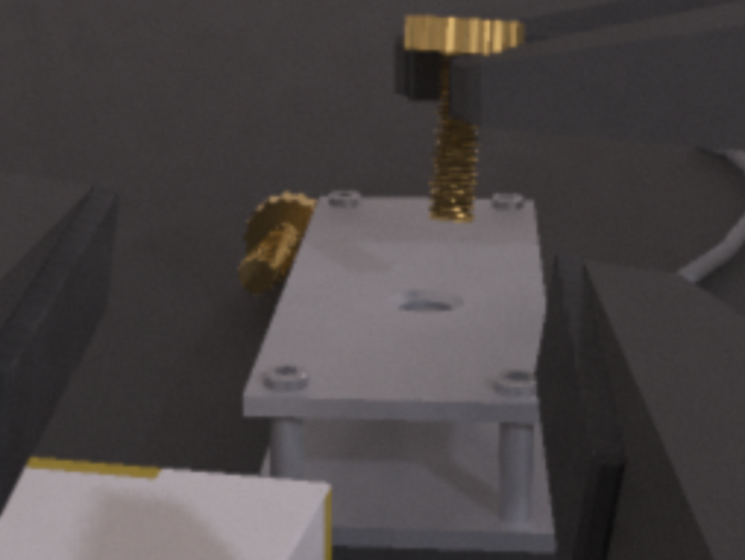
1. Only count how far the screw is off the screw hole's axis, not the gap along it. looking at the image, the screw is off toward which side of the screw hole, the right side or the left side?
the right side
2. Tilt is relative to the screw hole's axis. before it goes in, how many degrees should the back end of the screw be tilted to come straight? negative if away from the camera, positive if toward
+9°
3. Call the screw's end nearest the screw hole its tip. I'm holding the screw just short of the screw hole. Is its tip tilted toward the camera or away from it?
Toward the camera.
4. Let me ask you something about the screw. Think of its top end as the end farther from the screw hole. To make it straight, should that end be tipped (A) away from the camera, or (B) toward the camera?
B
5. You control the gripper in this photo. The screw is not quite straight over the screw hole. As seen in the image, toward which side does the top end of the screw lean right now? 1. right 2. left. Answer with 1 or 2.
1
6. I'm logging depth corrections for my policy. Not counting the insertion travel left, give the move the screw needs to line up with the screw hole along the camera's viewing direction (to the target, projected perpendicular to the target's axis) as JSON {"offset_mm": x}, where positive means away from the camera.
{"offset_mm": 5}
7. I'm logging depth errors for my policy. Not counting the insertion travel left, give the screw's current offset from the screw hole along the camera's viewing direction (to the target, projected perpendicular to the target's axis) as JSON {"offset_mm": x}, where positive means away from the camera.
{"offset_mm": -5}
